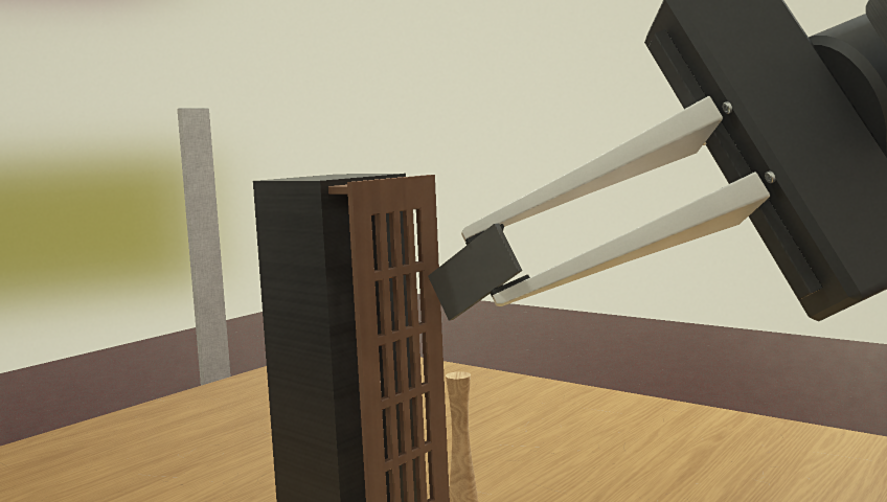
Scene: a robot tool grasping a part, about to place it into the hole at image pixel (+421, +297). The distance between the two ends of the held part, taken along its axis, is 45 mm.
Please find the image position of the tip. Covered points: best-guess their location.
[440, 297]

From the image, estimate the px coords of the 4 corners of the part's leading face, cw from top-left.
[427, 276], [432, 275], [453, 319], [448, 321]

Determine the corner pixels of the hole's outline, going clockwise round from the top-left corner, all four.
[417, 272], [423, 271], [425, 322], [419, 324]

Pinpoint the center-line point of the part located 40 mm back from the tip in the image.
[500, 252]

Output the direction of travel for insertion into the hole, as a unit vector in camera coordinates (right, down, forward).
[-0.76, -0.05, 0.65]

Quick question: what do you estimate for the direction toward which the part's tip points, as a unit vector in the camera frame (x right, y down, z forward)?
[-0.60, 0.48, 0.64]

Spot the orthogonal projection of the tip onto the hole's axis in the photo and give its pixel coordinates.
[434, 299]

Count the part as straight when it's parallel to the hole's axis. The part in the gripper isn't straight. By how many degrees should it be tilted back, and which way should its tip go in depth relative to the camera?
11°, tip toward the camera

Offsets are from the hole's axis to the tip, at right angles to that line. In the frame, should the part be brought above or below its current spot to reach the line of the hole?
Below

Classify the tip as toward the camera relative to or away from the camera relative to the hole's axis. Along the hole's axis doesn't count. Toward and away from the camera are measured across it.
Away

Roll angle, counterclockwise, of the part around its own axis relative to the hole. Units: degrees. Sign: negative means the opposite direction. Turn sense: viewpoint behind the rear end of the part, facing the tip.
-2
